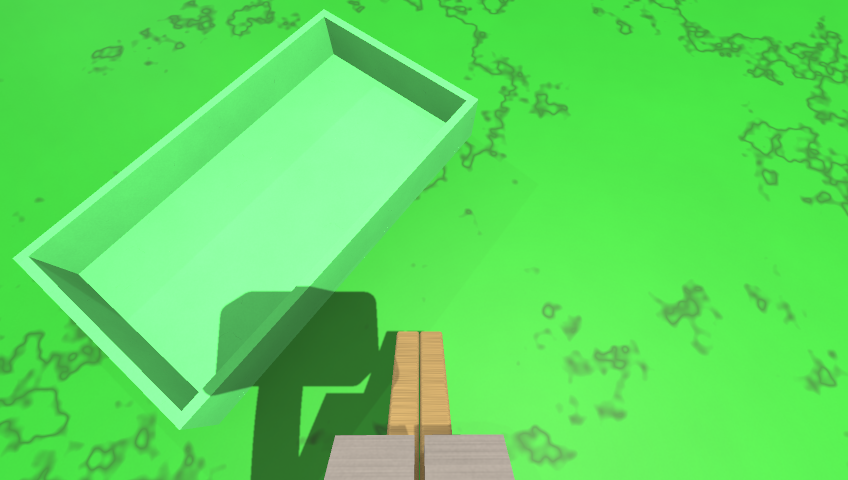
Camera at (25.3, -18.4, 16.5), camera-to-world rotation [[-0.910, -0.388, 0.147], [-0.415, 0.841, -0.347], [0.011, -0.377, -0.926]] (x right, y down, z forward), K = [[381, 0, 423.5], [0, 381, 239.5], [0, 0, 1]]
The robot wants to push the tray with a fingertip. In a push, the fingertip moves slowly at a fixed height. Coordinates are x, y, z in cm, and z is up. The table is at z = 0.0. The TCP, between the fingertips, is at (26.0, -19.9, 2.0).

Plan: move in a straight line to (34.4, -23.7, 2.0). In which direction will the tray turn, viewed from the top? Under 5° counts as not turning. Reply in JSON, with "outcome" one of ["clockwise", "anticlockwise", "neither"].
{"outcome": "neither"}
